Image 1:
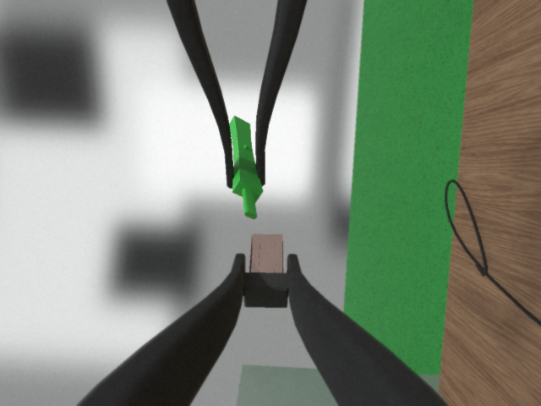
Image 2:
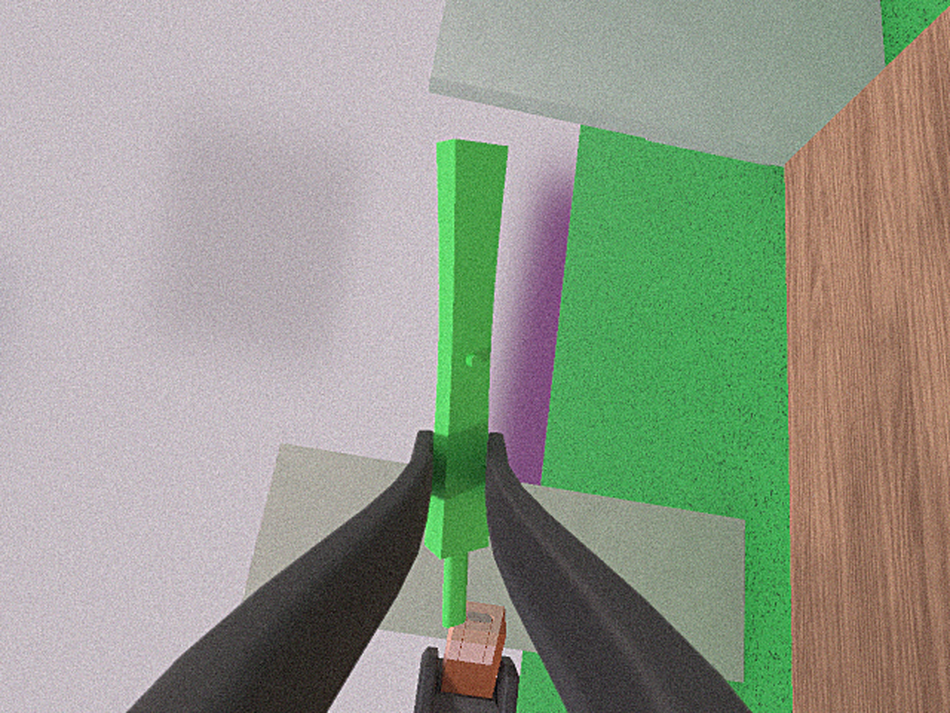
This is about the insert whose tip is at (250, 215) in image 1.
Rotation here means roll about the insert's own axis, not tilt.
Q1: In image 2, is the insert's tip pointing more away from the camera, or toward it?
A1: Away
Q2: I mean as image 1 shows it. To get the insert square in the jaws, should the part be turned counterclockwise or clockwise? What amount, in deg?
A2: 32° counterclockwise
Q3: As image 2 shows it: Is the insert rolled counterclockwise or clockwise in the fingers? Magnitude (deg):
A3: 32° counterclockwise
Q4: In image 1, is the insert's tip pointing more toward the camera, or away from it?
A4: Toward
